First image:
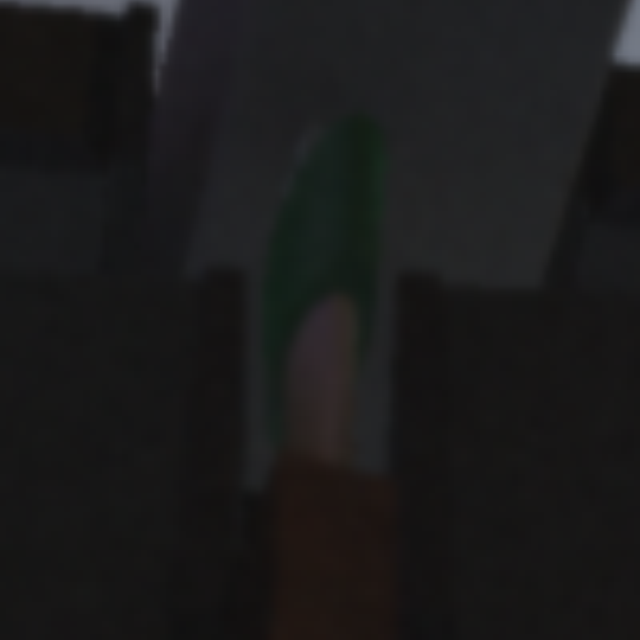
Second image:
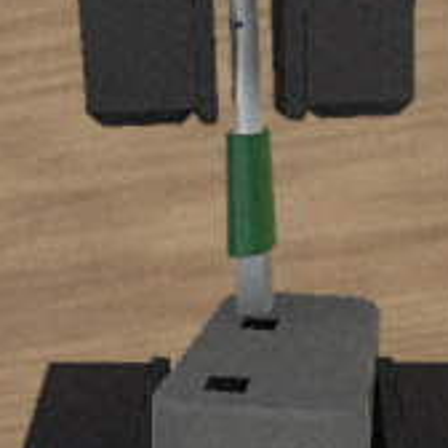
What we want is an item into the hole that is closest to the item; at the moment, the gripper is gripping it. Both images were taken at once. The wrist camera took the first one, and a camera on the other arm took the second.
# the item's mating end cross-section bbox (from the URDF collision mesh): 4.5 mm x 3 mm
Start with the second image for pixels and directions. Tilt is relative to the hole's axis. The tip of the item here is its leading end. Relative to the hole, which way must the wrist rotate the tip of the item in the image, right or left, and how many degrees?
Left, 4 degrees
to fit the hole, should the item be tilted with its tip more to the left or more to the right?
left
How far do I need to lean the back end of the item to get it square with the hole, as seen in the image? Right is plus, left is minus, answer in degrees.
4°
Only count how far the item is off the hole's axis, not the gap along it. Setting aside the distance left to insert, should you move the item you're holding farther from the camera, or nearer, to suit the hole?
Nearer
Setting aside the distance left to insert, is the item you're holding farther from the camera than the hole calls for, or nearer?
Farther
